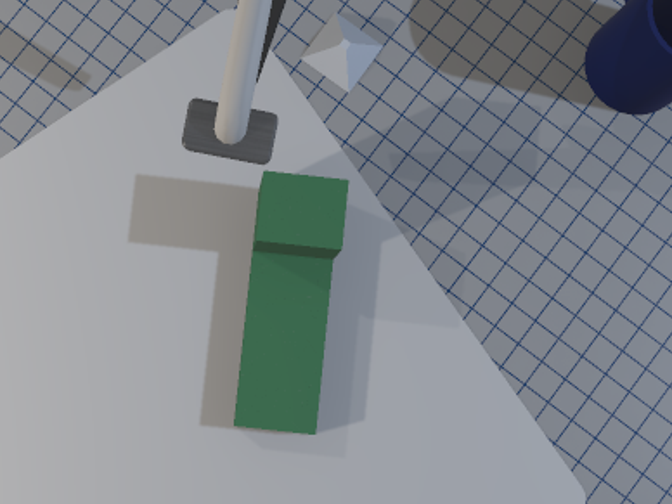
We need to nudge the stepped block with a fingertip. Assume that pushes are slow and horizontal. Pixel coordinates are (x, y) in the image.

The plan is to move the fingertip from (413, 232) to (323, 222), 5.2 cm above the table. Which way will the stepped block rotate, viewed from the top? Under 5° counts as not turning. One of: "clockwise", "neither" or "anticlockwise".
anticlockwise
